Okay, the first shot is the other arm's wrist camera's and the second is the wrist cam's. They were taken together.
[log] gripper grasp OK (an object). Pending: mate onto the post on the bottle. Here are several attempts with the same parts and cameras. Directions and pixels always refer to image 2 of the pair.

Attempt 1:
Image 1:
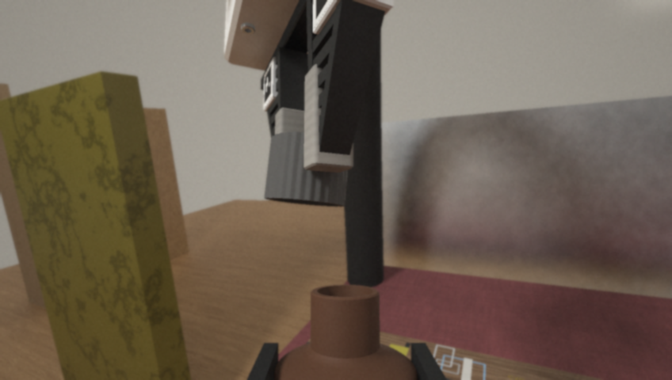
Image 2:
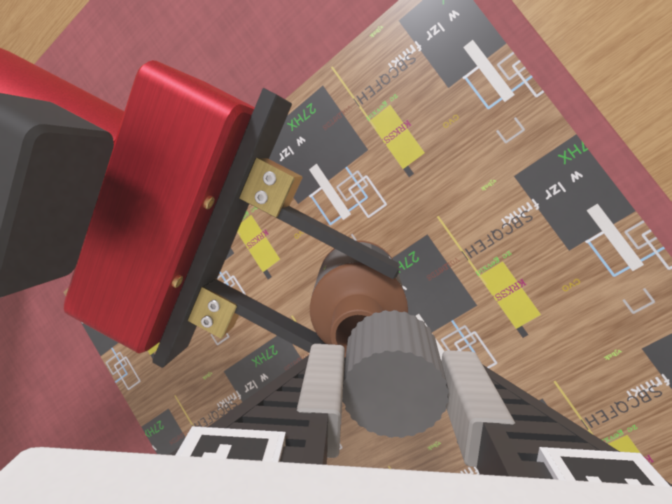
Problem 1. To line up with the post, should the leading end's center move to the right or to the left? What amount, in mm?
10.1 mm left

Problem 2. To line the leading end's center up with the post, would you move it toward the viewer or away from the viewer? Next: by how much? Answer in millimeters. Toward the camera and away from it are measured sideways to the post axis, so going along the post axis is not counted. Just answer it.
8.6 mm away
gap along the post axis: 26.5 mm

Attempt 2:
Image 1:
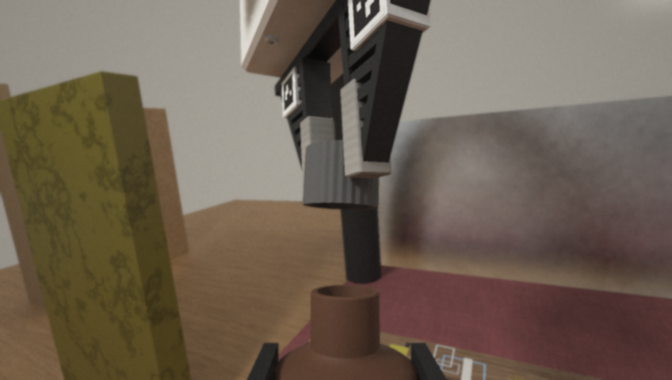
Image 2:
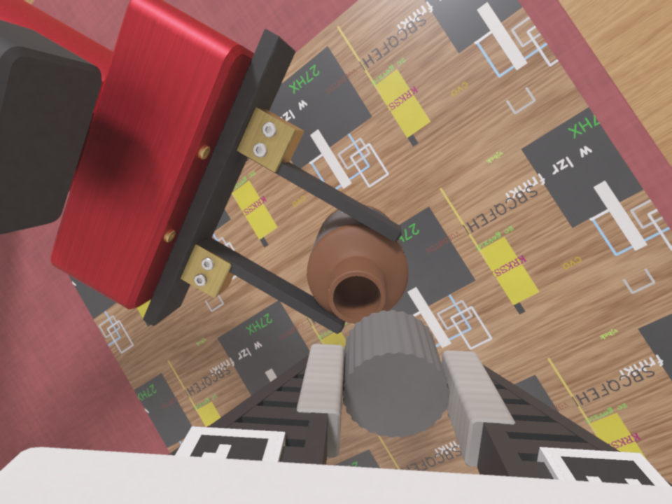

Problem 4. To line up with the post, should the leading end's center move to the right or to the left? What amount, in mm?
9.1 mm left

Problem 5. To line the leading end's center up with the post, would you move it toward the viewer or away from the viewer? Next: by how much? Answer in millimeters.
4.6 mm toward
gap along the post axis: 25.6 mm

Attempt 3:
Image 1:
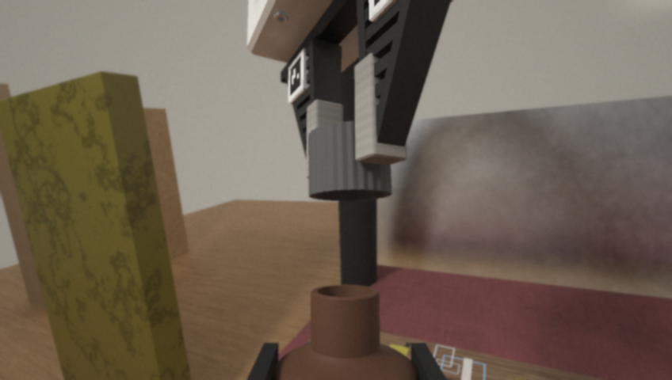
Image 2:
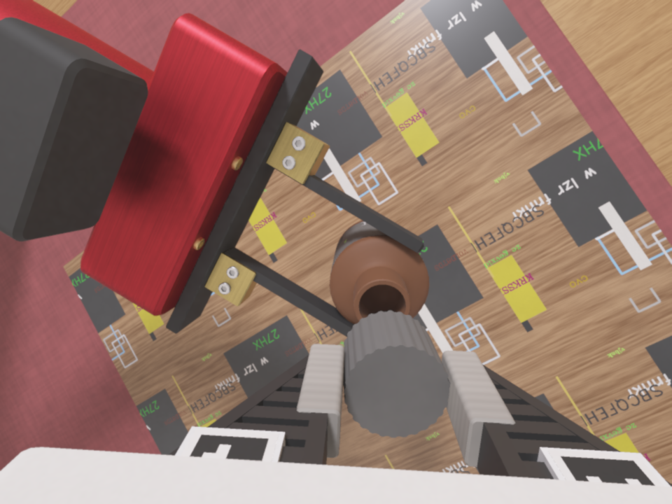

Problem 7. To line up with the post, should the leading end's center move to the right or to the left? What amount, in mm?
0.5 mm right

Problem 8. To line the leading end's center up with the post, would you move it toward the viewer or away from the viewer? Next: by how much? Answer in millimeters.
1.8 mm toward
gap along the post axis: 28.3 mm

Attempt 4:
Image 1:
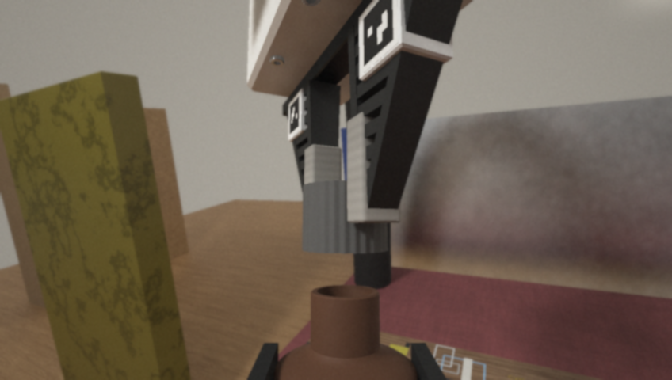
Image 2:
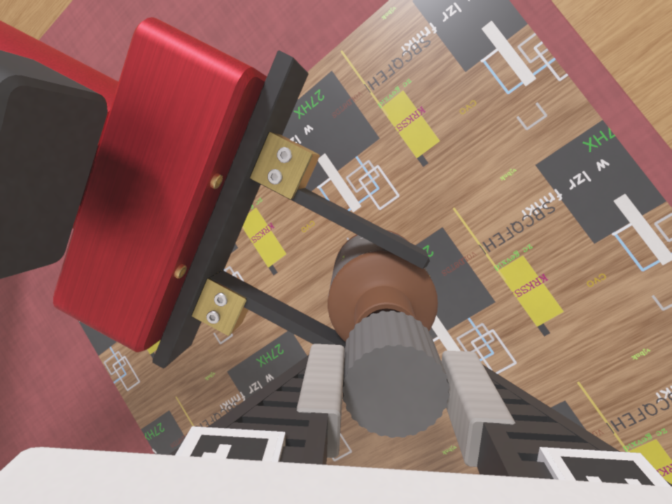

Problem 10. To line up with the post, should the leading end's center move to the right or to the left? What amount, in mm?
0.0 mm

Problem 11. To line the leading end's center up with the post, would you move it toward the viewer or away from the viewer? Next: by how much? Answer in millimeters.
0.0 mm
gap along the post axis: 11.9 mm

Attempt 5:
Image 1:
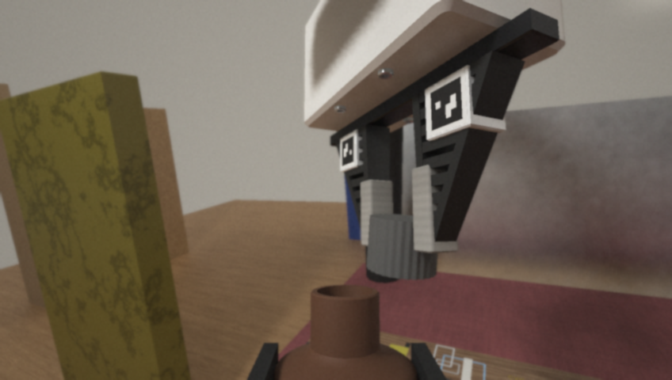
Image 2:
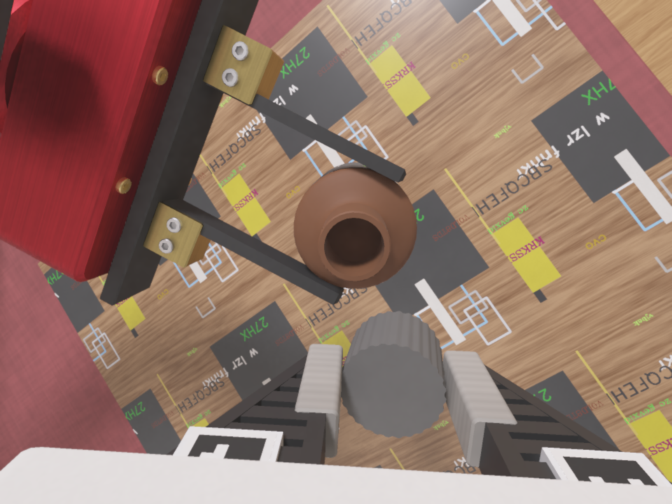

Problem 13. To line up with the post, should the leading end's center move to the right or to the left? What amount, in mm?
8.2 mm left

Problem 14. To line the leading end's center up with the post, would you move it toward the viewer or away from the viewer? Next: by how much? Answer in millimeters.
31.3 mm toward
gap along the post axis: 3.1 mm
